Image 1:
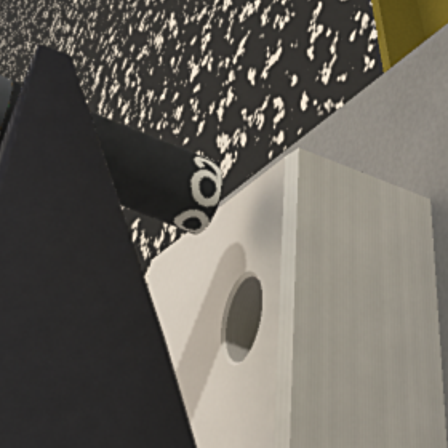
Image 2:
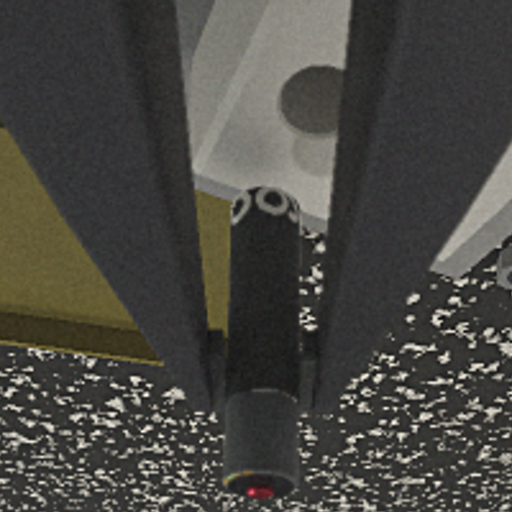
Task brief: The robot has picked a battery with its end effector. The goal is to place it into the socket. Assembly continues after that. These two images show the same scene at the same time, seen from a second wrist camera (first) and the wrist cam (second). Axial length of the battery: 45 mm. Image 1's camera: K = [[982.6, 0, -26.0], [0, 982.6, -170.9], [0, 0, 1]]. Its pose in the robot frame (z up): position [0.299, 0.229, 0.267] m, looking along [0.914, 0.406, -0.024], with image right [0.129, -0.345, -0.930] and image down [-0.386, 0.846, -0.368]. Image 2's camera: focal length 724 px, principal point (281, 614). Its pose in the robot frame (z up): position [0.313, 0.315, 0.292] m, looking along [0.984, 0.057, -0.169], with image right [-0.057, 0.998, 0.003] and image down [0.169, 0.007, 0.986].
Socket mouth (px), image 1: (241, 317)
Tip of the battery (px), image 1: (206, 198)
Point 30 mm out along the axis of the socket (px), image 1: (33, 237)
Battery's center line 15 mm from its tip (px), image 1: (109, 159)
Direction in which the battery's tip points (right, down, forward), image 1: [0.92, 0.38, 0.04]
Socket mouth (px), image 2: (319, 104)
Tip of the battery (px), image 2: (266, 210)
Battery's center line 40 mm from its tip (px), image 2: (261, 460)
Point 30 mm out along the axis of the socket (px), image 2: (322, 303)
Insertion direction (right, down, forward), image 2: [0.00, -0.99, 0.17]
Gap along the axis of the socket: 7 mm
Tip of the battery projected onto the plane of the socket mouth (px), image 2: (266, 168)
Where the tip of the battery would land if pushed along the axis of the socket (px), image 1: (253, 216)

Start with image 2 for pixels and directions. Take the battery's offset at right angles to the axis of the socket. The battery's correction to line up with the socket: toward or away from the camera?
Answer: Toward

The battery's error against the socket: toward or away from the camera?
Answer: Away

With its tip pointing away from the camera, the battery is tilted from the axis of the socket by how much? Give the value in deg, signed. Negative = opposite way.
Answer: 1

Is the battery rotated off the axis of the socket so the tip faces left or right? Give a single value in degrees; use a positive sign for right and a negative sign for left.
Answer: 1

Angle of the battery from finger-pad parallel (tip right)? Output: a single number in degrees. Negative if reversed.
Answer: 1

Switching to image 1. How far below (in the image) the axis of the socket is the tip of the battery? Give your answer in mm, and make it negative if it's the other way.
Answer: -13

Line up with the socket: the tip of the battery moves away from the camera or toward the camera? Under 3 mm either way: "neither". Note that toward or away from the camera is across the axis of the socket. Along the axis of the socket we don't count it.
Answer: Toward

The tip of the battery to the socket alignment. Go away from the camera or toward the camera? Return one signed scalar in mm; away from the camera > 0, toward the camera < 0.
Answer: -4
